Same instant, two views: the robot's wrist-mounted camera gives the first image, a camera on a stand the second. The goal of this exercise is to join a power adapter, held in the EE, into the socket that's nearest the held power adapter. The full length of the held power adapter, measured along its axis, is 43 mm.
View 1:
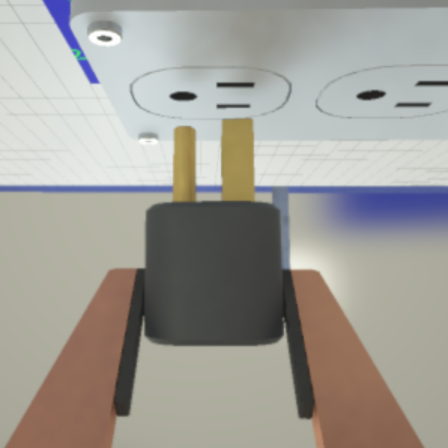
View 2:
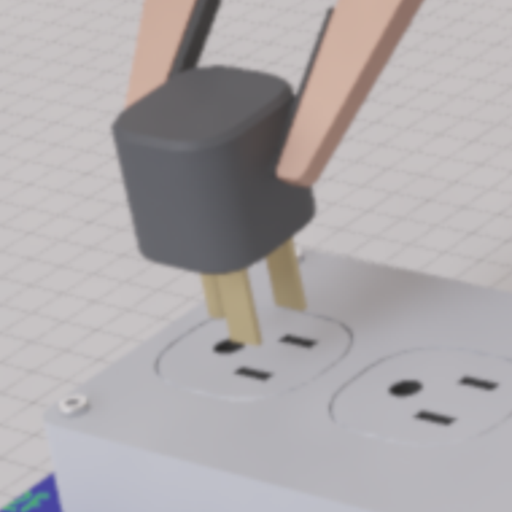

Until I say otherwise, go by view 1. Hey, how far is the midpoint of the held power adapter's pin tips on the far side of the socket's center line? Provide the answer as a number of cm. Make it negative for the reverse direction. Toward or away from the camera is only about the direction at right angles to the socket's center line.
0.1
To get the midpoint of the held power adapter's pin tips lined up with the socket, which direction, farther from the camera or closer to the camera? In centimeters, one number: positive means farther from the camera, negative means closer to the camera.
-0.1
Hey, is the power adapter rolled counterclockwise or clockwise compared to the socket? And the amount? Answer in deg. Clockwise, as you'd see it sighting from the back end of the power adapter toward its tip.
0 degrees
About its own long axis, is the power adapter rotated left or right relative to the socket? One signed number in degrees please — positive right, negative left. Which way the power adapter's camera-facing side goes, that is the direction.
0
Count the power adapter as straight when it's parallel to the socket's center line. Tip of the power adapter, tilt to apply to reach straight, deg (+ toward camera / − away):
-2°
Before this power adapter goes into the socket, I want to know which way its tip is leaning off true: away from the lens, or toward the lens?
Toward the lens
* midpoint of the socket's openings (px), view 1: (210, 96)
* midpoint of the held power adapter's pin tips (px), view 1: (212, 127)
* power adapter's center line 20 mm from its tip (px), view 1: (212, 220)
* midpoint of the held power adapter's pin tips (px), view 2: (247, 320)
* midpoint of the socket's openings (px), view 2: (254, 352)
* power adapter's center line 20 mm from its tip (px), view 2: (226, 221)
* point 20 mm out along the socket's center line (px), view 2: (235, 252)
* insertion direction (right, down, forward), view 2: [0.14, 0.90, 0.40]
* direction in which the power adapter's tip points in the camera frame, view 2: [0.16, 0.89, 0.44]
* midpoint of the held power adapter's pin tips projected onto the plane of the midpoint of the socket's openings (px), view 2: (253, 353)
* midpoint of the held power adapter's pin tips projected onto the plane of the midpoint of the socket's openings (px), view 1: (212, 97)
